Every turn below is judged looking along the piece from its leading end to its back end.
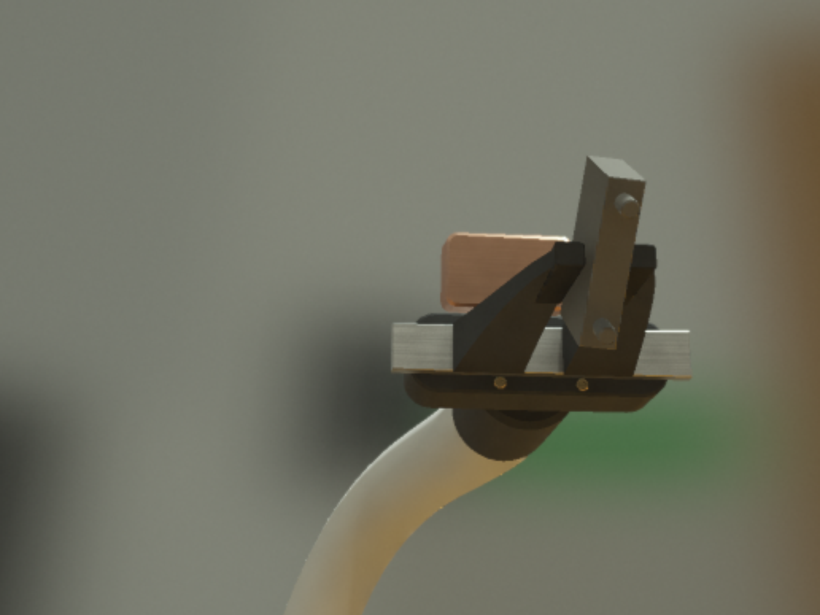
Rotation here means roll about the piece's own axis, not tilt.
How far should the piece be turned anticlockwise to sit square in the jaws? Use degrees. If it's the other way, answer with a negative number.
5

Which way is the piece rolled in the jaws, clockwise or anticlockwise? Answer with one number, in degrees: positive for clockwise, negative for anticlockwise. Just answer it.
5
